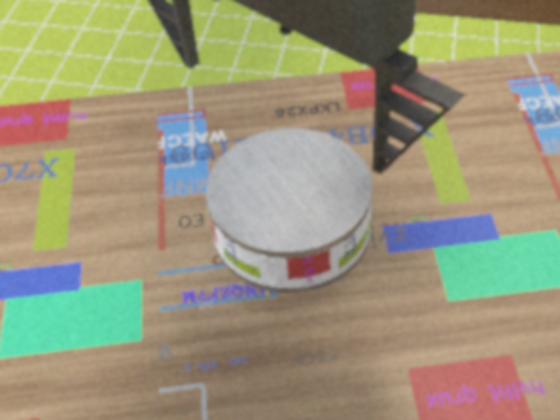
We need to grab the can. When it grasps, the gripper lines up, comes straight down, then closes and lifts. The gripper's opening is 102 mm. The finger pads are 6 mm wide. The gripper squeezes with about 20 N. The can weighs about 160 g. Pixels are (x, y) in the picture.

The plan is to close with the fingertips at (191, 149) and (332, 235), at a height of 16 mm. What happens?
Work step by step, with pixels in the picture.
Way in: a finger hits the can at (336, 209).
Answer: A finger hits the can on the way in.
